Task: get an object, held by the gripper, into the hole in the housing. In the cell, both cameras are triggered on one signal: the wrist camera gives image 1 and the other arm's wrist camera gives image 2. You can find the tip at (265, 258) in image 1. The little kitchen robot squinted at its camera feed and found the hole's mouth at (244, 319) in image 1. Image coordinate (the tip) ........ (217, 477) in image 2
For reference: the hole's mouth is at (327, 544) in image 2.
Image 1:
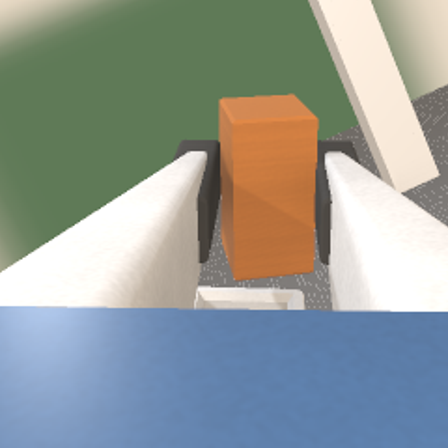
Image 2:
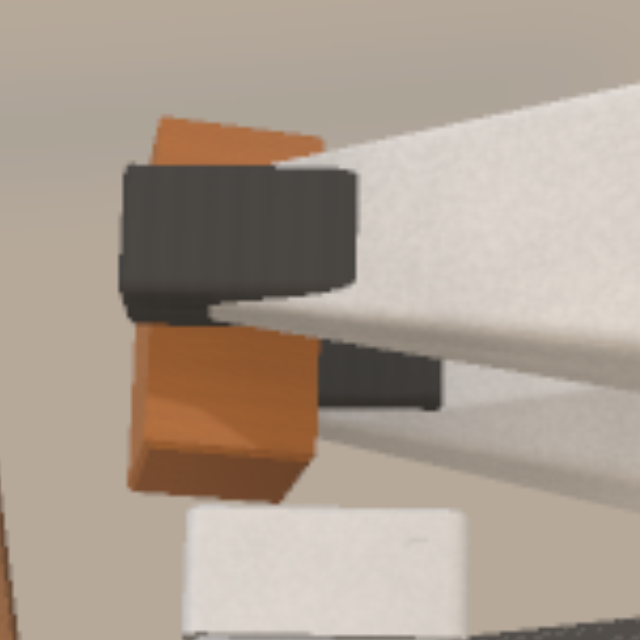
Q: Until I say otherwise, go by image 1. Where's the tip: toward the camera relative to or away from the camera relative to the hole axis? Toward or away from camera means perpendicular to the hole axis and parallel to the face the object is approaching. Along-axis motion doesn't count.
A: away

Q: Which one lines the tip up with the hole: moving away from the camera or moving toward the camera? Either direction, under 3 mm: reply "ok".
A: toward

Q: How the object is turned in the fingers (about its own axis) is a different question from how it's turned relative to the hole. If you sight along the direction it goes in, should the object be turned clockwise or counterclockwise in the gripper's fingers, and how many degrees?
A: Clockwise, 13.1 degrees

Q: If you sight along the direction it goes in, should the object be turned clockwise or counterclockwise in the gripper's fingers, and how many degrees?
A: Clockwise, 13.1 degrees

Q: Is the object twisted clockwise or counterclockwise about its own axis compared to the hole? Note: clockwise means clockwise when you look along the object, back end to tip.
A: counterclockwise

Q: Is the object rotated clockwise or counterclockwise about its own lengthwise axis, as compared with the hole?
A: counterclockwise
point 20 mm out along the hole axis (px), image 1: (245, 228)
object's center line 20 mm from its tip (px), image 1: (266, 170)
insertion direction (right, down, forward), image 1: [-0.02, 0.95, 0.31]
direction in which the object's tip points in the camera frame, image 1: [0.00, 0.95, 0.31]
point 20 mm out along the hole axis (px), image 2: (332, 344)
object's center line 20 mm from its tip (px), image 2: (225, 285)
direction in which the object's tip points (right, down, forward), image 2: [-0.02, 0.98, -0.20]
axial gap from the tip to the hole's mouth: 8 mm
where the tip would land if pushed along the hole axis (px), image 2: (214, 553)
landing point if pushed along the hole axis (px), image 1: (265, 290)
